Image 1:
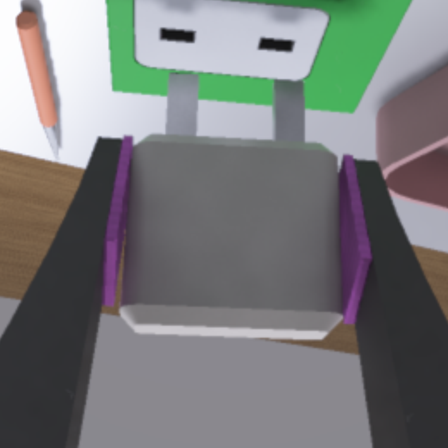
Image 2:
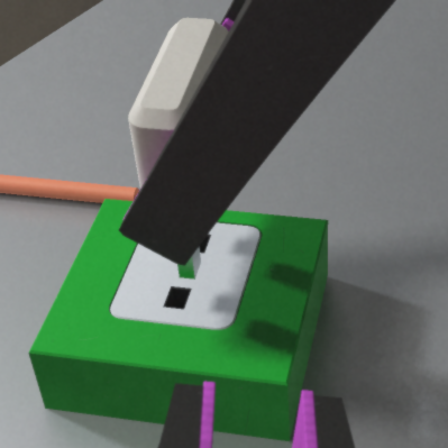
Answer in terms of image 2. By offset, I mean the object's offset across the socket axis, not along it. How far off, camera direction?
3.7 mm too close to the camera.

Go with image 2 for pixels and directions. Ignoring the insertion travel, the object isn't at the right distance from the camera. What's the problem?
It's too close to the camera.

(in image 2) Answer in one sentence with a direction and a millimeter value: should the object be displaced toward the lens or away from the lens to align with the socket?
It should be displaced 3.7 mm away from the lens.

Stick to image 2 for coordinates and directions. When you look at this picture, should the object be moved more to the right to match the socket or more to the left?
left

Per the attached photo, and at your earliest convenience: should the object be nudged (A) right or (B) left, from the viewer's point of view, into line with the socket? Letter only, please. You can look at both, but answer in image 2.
B

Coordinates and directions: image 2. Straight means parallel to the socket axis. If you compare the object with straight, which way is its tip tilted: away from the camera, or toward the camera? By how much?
Away from the camera, 2 degrees

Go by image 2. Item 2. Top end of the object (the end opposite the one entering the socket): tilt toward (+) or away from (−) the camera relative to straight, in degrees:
2°
